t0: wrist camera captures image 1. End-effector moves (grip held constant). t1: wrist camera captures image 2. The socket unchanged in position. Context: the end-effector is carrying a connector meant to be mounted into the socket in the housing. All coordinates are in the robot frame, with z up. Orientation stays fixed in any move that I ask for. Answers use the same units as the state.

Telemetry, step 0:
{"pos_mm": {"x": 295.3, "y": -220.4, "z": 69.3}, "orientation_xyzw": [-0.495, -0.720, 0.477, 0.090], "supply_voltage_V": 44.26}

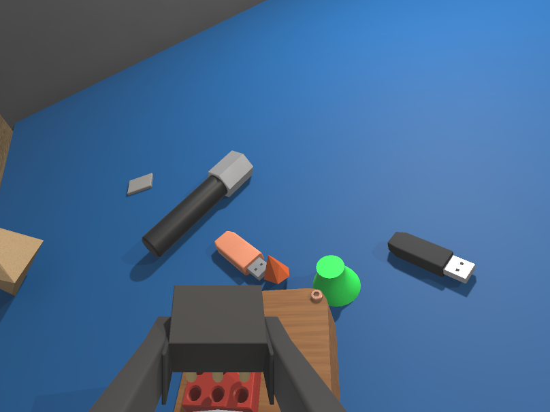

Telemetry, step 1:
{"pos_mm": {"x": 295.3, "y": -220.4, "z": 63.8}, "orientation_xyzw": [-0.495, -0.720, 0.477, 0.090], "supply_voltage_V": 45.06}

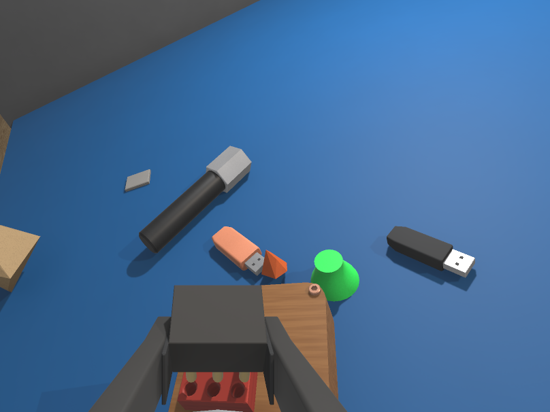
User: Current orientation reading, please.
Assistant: [-0.495, -0.720, 0.477, 0.090]
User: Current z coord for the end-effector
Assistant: 63.8
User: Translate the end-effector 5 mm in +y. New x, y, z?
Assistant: {"x": 295.3, "y": -215.4, "z": 63.8}
